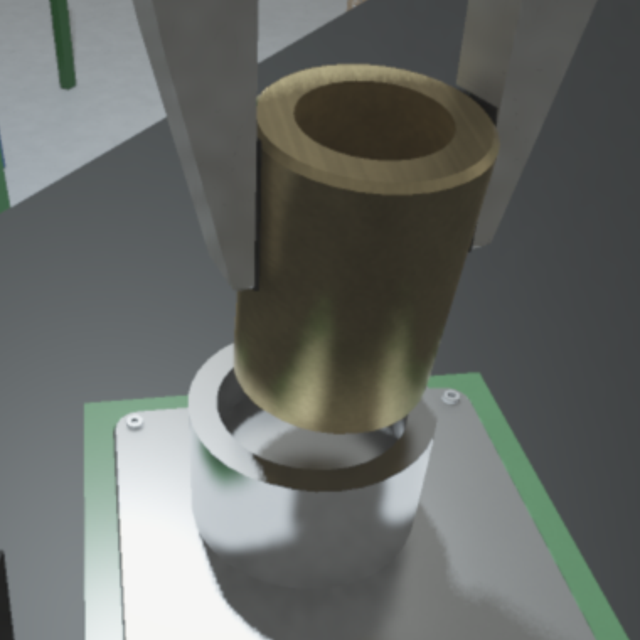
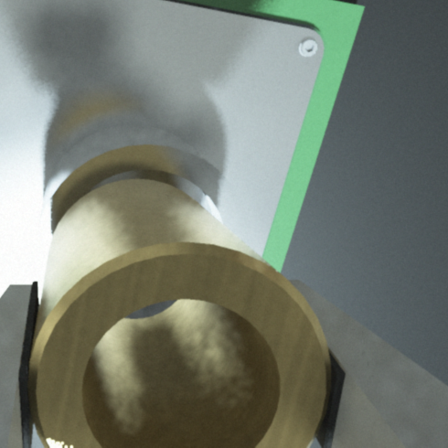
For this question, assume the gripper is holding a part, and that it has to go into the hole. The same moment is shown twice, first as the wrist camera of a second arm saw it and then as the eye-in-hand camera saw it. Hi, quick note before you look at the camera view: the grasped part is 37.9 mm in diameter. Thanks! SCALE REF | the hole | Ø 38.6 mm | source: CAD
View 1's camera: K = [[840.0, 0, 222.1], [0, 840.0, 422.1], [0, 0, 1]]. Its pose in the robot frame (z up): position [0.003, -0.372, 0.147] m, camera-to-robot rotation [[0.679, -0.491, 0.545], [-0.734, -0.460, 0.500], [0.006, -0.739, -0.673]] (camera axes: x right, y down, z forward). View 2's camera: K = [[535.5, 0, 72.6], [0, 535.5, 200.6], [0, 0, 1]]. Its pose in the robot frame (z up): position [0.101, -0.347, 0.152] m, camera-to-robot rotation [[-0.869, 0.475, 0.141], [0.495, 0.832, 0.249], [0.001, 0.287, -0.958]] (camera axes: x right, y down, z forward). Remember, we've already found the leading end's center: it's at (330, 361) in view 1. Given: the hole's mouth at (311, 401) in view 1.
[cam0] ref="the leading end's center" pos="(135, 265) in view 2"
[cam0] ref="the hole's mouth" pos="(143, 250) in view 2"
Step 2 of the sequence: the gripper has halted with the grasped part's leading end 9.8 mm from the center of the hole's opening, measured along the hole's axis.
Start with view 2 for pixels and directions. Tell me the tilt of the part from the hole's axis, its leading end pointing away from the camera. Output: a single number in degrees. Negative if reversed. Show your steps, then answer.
If it were straight, the part would be seen about 24° from end-on
It's seen about 19° from end-on
Its back end leans 24 - 19 = 5° closer to the camera, so its leading end points farther from the camera
Answer: +5
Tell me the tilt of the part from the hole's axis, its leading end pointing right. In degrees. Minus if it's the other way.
-2
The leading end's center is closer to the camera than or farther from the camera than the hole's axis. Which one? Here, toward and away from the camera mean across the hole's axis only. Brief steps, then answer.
View 2: leading end at (135, 265), hole at (143, 250)
View 1: leading end at (330, 361), hole at (311, 401)
Let g be the gap along the axis, d the offset away from view 2's camera, and s the offset to the right in view 2
s ≈ -2.7 mm
In view 2 it looks 2.7 mm out along the axis: 0.39 g + 0.92 d + 0.03 s = 2.7
In view 1 it looks 8.1 mm out along the axis: 0.76 g + 0.47 d - 0.45 s = 8.1
Solving: g = 9.7 mm, d = -1.1 mm
Answer: Closer
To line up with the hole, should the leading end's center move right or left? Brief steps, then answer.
Leading end at (135, 265), hole at (143, 250)
Gap along the axis ≈ 9.8 mm
Pushed straight in, it lands at (130, 248)
Its miss has a component of 11.7 px left
Scale that way ≈ 4.32 px/mm
Offset = 11.7 / 4.32 = 2.7 mm
Answer: Right
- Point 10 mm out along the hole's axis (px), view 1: (315, 362)
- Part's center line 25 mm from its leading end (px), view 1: (349, 255)
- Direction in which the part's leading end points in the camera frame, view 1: [-0.04, 0.67, 0.74]
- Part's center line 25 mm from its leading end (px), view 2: (151, 311)
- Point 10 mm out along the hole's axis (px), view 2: (148, 267)
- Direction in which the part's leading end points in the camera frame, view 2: [0.00, -0.19, 0.98]
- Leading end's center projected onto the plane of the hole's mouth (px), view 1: (325, 399)
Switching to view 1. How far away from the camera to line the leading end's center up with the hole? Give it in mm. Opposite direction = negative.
-1.0
